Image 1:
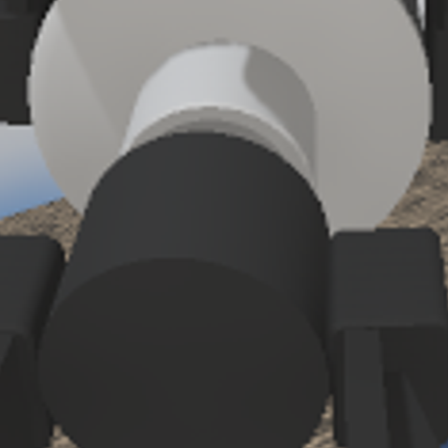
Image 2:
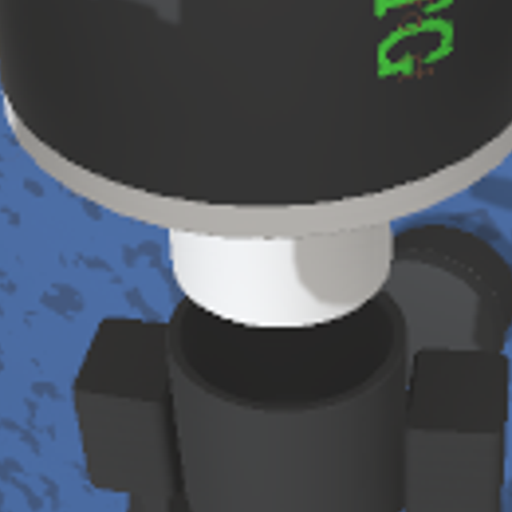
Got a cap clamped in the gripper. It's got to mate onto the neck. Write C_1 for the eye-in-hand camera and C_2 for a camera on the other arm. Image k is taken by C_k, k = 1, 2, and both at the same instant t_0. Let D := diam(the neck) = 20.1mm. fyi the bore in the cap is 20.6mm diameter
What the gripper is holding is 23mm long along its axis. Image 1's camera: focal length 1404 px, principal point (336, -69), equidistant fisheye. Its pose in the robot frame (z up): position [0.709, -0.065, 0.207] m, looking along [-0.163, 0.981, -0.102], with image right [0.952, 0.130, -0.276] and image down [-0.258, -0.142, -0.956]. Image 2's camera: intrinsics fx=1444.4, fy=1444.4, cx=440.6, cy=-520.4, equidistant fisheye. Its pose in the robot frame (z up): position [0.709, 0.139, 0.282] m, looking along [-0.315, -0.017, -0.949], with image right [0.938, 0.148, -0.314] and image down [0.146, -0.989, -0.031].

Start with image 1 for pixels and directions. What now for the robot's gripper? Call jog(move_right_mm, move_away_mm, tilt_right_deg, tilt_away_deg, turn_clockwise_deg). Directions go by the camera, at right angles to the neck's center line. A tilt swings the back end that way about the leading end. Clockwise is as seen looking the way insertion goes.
jog(0.0, 0.0, 0, 0, 0)
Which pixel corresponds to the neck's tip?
(213, 194)
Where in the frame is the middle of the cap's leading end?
(205, 240)
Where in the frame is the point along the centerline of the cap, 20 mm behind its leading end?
(185, 360)
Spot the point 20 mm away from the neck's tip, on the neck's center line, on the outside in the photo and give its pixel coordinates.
(195, 299)
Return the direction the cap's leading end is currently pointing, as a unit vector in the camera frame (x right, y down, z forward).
[0.00, -0.29, 0.96]
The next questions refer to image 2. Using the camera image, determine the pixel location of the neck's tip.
(281, 259)
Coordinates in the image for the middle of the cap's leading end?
(286, 331)
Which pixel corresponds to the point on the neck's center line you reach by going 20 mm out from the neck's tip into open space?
(291, 404)
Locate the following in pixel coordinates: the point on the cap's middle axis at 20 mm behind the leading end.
(295, 463)
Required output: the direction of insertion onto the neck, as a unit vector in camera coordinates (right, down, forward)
[0.01, -0.99, -0.16]
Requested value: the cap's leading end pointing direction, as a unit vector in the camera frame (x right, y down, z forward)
[0.01, -0.99, -0.16]
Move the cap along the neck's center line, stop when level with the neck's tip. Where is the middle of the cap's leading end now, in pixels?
(281, 259)
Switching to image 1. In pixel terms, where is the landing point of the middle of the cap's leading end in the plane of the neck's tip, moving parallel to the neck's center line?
(213, 194)
